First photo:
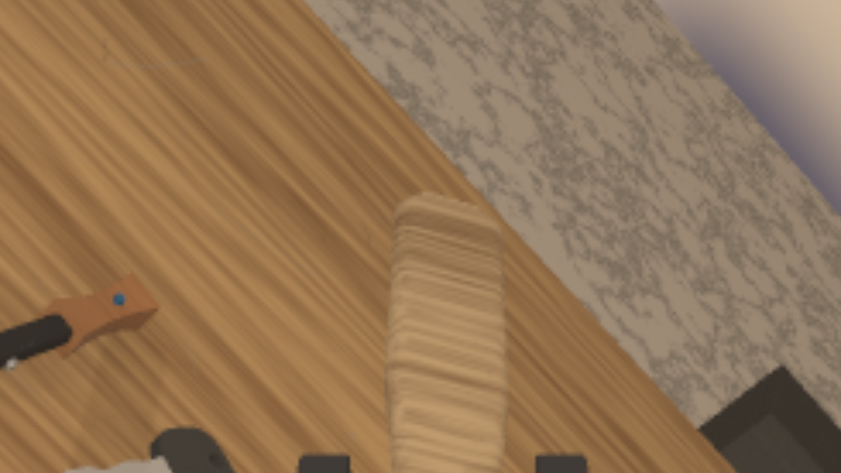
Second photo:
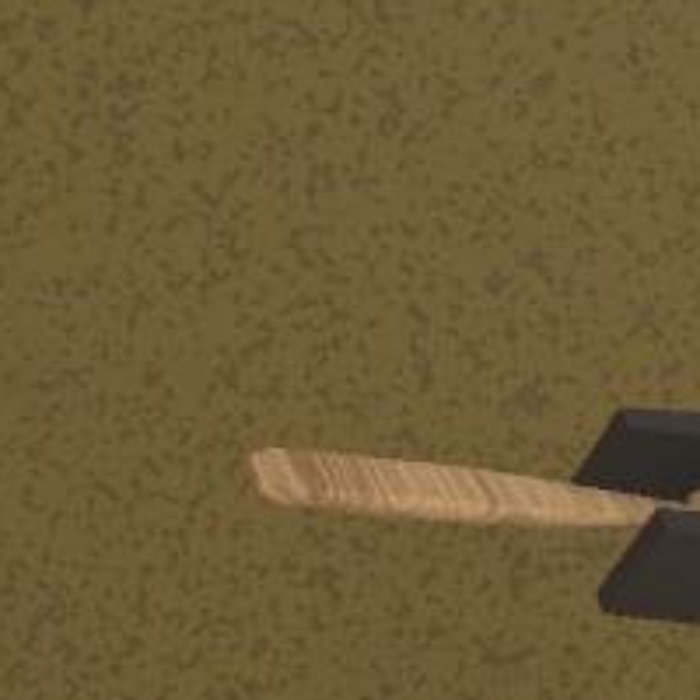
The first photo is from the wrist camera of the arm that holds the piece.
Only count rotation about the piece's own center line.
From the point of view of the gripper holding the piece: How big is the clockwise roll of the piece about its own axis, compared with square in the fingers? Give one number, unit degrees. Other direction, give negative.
+18
